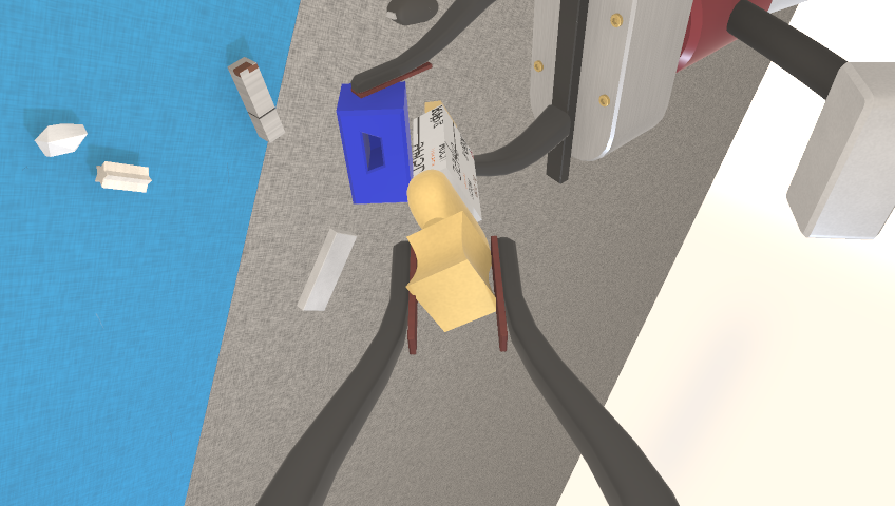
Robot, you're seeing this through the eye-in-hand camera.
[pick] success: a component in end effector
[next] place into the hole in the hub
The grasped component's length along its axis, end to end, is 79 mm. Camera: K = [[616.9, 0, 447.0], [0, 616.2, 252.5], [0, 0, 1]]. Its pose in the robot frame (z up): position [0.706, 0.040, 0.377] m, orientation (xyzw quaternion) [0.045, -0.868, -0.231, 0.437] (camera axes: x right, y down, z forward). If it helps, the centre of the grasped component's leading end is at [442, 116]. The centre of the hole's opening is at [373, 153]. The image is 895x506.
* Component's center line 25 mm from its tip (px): [445, 159]
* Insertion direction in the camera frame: [-0.02, -0.71, 0.71]
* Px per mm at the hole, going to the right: 3.1
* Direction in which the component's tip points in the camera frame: [-0.04, -0.66, 0.75]
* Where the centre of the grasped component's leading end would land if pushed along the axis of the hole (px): [442, 114]

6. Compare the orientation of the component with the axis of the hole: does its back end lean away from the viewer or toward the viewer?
Toward

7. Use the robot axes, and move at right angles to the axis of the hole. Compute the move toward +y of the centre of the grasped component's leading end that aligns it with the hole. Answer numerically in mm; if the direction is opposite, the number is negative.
+19.1

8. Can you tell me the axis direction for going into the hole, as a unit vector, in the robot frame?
[-0.63, -0.37, -0.69]

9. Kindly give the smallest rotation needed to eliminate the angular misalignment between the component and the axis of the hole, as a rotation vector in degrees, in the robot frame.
[-3, 0, 3]

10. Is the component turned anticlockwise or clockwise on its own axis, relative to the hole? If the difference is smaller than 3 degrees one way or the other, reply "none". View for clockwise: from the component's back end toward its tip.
Anticlockwise

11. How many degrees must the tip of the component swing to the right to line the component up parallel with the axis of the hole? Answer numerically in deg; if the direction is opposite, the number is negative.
+1

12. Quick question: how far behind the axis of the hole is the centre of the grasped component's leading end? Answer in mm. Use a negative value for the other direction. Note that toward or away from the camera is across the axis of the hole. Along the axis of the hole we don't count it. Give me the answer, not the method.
-16.2

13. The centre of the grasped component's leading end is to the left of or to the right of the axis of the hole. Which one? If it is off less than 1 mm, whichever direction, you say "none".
Right

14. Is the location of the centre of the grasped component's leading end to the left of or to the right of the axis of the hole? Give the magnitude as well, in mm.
21.2 mm right
